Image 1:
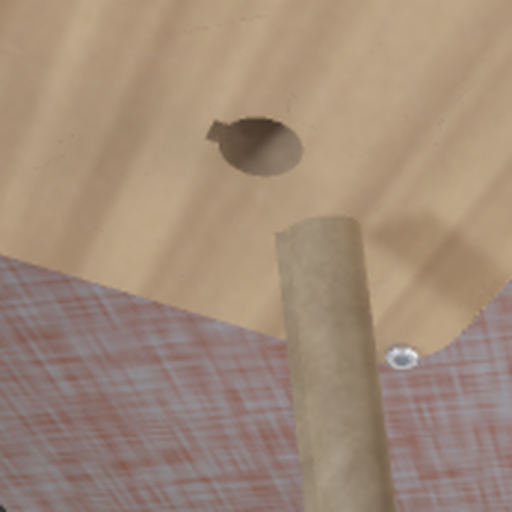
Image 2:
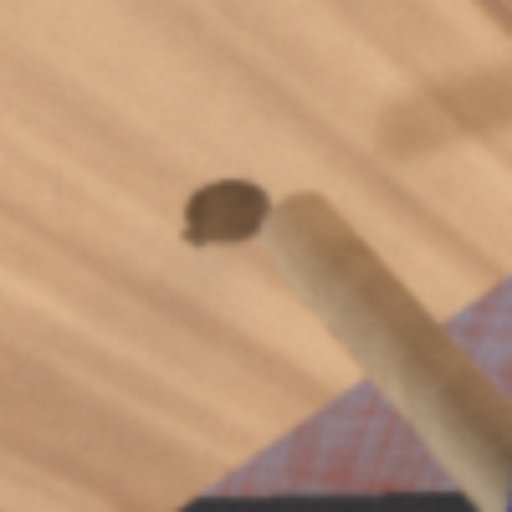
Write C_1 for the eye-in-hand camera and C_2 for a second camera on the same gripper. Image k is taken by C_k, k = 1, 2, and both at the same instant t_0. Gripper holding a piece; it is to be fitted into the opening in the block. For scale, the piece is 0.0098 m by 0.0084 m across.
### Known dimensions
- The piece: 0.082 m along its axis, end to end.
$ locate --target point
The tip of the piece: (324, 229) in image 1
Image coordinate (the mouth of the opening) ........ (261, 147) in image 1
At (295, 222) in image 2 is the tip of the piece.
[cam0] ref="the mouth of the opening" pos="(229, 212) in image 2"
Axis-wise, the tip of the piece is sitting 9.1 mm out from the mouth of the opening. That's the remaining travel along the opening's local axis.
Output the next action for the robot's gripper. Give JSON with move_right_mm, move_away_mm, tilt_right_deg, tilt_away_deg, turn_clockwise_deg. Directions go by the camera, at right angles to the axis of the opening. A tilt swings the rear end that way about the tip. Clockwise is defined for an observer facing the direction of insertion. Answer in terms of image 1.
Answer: {"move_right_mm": -7.8, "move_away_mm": -2.5, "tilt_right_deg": -10, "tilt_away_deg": -18, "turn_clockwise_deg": 31}
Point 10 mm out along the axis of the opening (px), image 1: (254, 214)
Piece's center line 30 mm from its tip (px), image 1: (354, 487)
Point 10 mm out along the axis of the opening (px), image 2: (240, 271)
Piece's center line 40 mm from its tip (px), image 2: (505, 463)
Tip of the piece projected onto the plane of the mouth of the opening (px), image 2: (283, 169)
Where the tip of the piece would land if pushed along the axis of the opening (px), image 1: (327, 170)
